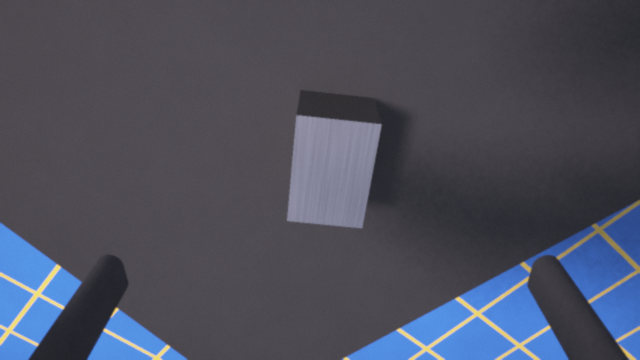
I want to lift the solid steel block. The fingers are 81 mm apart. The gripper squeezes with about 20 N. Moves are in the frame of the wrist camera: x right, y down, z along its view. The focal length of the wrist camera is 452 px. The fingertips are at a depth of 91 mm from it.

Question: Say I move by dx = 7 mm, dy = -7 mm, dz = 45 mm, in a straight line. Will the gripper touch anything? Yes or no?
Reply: No
